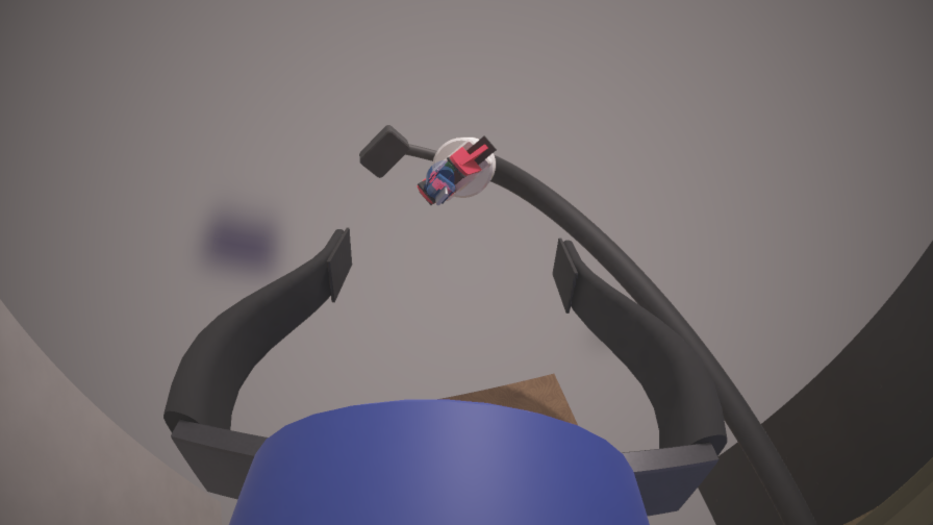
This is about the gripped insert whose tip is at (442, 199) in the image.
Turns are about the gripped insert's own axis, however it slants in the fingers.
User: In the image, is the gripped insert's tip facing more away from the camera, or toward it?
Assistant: Toward
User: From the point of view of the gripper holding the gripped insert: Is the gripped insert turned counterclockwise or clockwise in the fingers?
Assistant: Clockwise
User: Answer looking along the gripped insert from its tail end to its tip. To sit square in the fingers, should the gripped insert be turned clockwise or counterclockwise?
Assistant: Counterclockwise
